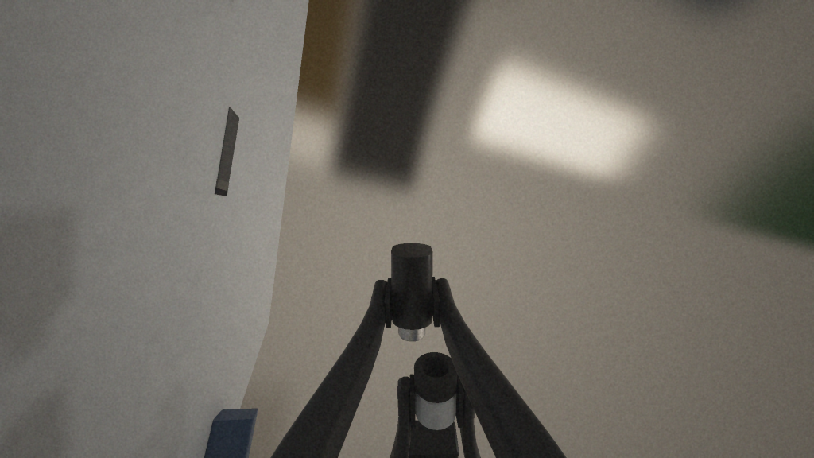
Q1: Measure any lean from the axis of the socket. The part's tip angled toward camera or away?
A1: toward
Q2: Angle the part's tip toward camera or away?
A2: away
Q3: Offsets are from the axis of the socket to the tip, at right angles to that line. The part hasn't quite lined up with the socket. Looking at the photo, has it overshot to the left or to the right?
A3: It has overshot to the left.
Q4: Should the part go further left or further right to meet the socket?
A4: right
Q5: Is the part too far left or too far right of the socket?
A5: left
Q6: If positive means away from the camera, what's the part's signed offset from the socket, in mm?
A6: -3.9 mm
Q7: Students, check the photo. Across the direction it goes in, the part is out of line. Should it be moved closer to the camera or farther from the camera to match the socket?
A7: Farther
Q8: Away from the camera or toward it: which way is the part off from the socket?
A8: toward
